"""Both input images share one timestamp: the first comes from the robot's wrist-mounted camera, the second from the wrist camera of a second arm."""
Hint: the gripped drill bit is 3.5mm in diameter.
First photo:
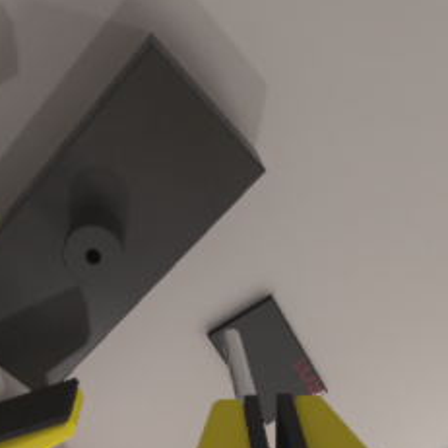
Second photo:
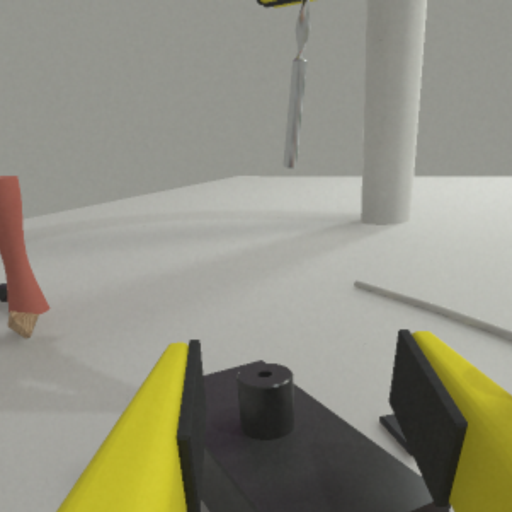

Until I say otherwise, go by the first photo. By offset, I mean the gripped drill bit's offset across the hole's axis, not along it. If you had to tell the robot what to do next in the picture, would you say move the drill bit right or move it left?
I'd say move it left.
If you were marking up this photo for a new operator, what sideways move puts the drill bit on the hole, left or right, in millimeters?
Left, 27.9 mm
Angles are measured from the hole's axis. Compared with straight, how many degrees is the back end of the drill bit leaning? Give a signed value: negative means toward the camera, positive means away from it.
+7°
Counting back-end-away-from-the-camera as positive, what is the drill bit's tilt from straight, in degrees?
7 degrees
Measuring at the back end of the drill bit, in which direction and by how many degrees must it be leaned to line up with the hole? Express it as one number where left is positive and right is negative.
+4°
